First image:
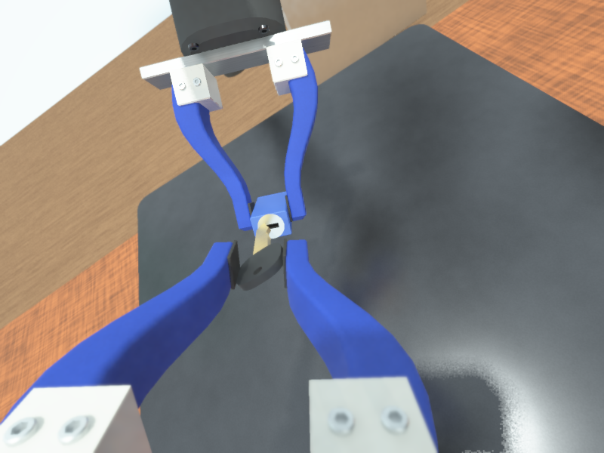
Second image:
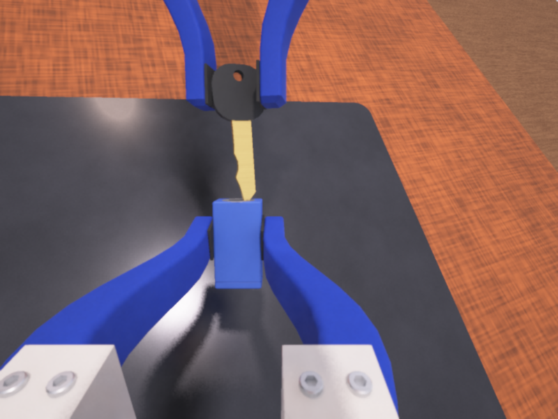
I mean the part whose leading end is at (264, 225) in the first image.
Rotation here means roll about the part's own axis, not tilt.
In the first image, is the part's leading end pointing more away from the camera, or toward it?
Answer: Away
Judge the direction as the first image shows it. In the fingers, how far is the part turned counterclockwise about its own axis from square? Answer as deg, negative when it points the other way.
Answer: +32
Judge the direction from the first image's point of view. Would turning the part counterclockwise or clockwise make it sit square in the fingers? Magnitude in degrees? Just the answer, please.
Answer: Clockwise, 32 degrees
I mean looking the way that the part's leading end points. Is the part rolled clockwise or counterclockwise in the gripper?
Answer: Counterclockwise
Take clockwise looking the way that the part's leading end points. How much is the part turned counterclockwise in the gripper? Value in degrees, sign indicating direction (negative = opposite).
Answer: +32
